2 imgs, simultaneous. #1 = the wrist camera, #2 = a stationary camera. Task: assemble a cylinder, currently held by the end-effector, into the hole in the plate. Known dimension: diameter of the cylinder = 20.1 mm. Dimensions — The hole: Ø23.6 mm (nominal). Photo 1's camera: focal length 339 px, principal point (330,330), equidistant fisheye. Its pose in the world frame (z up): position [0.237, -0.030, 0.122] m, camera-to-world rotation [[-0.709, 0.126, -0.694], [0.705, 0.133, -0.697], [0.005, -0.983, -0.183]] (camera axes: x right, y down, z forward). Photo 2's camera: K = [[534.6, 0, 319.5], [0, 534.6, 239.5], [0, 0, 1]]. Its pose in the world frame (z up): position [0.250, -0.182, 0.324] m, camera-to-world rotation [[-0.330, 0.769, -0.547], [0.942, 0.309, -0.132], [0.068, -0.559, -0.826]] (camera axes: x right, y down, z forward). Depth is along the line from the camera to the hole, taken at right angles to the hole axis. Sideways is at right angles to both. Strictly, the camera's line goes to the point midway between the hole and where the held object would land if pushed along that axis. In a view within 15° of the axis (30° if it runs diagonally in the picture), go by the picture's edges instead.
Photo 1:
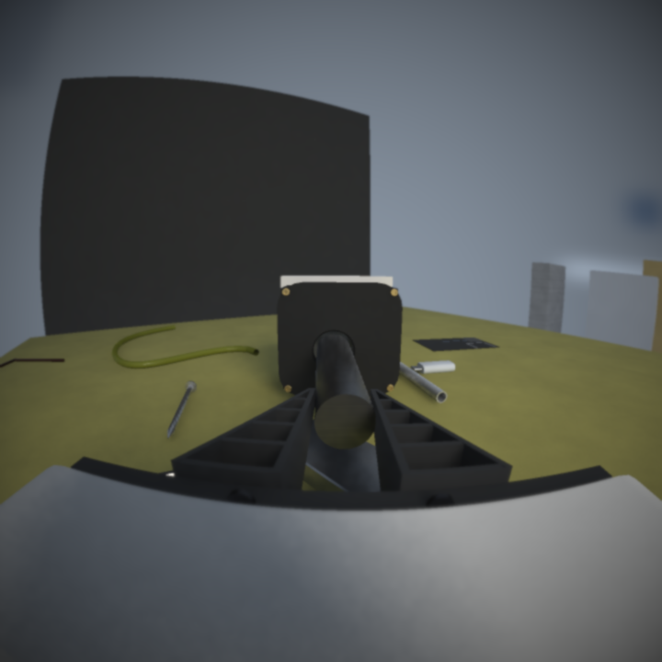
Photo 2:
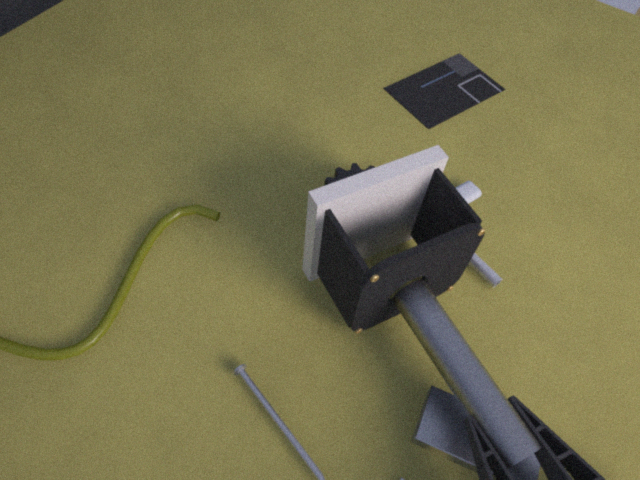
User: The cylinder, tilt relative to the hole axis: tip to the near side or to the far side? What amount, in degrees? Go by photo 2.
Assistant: Near side, 0.3°
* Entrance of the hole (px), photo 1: (333,351)
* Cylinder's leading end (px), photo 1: (333,350)
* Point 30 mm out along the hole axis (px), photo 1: (335,365)
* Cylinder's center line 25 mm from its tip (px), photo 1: (335,362)
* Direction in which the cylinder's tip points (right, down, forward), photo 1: [-0.03, -0.19, 0.98]
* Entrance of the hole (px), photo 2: (408,291)
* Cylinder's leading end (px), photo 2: (408,291)
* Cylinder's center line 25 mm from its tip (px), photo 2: (434,329)
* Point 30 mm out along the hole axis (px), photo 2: (439,337)
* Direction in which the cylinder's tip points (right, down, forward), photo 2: [-0.46, -0.75, 0.47]
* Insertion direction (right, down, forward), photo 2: [-0.46, -0.75, 0.47]
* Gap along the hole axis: 0 mm
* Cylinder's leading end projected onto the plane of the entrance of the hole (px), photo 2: (408,290)
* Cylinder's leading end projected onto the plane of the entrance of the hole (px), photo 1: (333,350)
